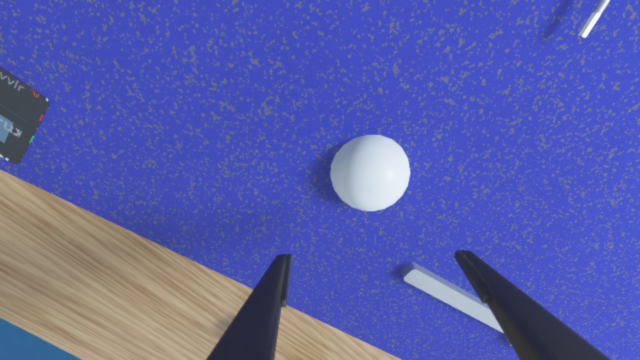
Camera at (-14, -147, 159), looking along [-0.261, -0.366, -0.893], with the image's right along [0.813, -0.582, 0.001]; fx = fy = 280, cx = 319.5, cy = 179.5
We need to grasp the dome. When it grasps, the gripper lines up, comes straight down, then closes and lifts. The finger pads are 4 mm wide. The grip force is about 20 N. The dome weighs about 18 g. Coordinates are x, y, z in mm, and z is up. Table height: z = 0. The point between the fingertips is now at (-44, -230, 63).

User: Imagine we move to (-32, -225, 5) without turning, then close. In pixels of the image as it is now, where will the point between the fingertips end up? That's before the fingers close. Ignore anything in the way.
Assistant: (370, 175)

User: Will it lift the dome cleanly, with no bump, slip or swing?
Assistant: Yes

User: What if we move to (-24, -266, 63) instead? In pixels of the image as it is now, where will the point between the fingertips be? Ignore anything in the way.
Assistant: (449, 282)

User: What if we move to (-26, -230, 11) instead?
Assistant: (385, 180)

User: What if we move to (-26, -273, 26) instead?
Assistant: (426, 243)

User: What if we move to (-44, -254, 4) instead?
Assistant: (375, 215)

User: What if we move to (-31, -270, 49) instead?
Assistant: (429, 273)

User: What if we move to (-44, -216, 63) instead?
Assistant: (356, 234)

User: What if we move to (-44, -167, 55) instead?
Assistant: (286, 139)

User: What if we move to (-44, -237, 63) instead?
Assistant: (380, 264)
